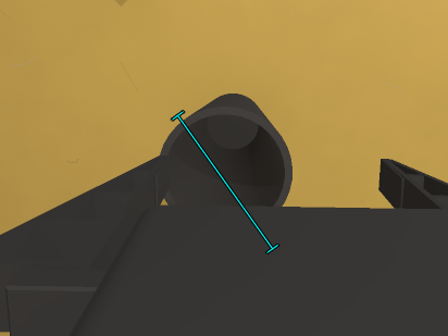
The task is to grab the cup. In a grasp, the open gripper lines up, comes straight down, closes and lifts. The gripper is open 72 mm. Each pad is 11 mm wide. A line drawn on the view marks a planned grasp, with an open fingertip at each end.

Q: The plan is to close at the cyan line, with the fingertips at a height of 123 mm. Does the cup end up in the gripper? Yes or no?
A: No
